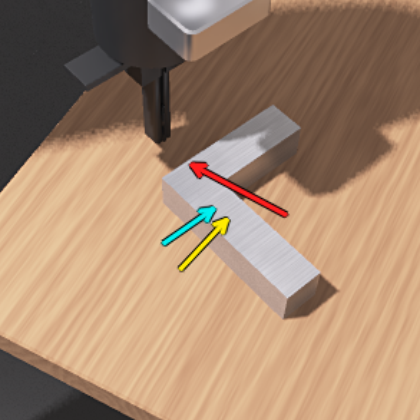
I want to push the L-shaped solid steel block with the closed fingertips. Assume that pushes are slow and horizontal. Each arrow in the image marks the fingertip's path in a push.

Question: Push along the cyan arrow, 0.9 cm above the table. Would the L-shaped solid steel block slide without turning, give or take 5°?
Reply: No
